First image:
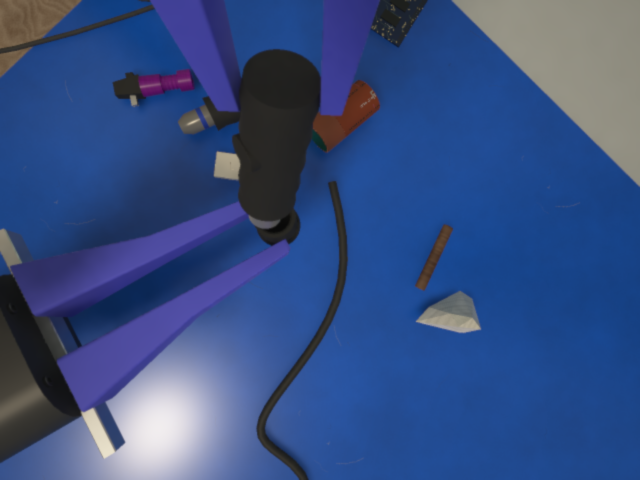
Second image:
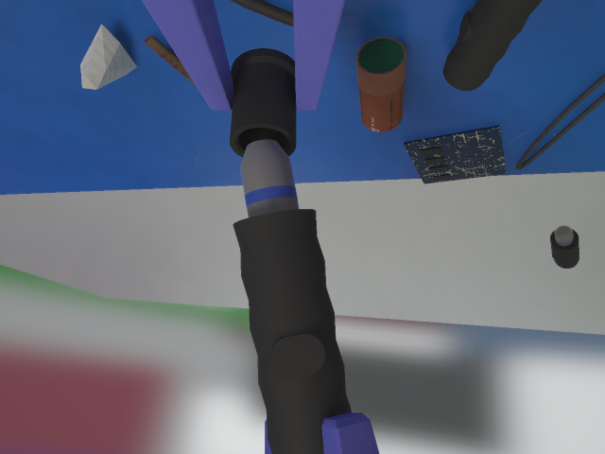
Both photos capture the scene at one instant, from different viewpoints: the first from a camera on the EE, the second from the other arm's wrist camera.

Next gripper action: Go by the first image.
Swing the held component's tail end 9° left and 17° down in the image, pivoting on its leading end. Shift the held component 4.2 mm right and 2.1 mm up in the image. Then slide it straight in.
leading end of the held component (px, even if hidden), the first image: (264, 219)
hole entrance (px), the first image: (273, 216)
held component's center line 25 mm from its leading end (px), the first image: (267, 192)
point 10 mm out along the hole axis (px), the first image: (271, 212)
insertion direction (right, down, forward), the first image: [-0.01, 0.12, 0.99]
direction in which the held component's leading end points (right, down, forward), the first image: [-0.18, 0.41, 0.89]
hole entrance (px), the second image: (263, 144)
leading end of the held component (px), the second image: (262, 145)
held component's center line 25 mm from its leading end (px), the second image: (276, 228)
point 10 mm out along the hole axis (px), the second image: (261, 172)
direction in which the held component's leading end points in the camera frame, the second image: [-0.18, -0.98, 0.10]
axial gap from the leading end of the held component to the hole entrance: 3.4 mm
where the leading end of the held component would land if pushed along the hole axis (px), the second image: (262, 135)
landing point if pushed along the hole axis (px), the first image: (265, 220)

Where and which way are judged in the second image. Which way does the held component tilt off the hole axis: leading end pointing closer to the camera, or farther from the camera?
closer

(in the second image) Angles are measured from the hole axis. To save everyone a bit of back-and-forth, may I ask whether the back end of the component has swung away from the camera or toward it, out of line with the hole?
Away
